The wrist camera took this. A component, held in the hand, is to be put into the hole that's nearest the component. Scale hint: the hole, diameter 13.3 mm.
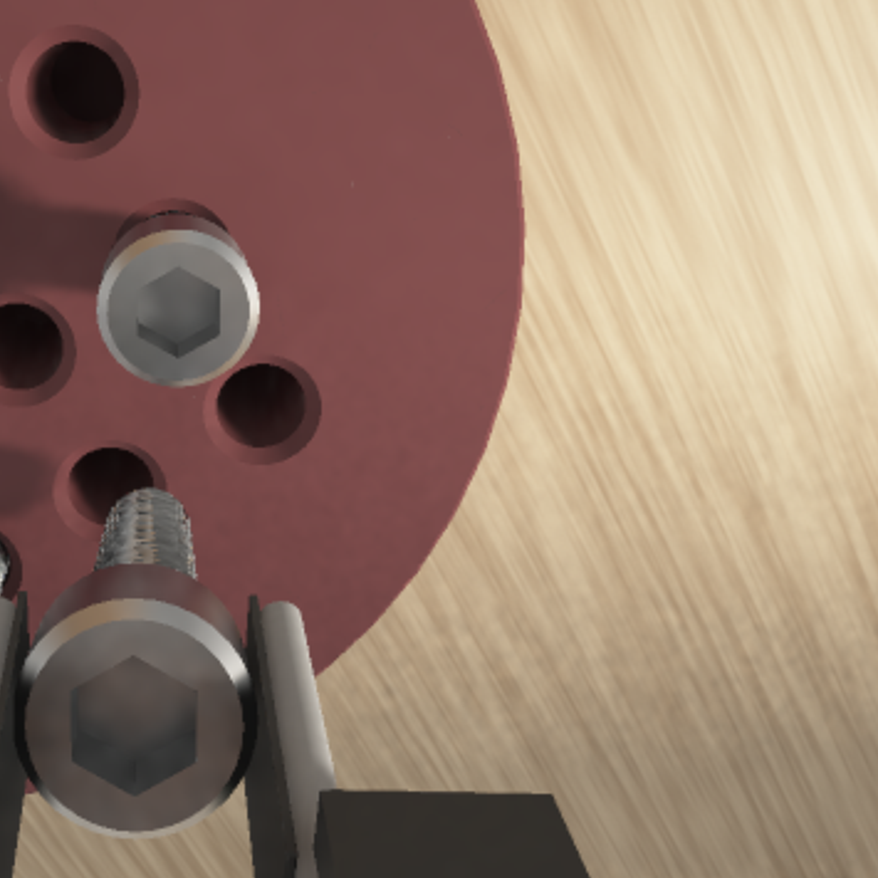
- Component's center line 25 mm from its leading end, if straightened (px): (148, 630)
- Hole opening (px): (110, 492)
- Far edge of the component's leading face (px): (146, 569)
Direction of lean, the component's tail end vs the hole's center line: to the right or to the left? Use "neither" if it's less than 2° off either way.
neither
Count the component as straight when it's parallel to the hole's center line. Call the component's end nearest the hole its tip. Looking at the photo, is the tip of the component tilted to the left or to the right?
To the right.
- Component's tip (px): (148, 528)
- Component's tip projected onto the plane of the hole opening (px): (148, 491)
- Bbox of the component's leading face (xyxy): [107, 488, 189, 568]
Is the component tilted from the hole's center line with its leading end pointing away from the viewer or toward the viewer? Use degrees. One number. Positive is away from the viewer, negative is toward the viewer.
+15
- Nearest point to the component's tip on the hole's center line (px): (107, 529)
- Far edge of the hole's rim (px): (108, 532)
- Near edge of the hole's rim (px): (111, 452)
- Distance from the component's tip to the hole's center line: 5.8 mm
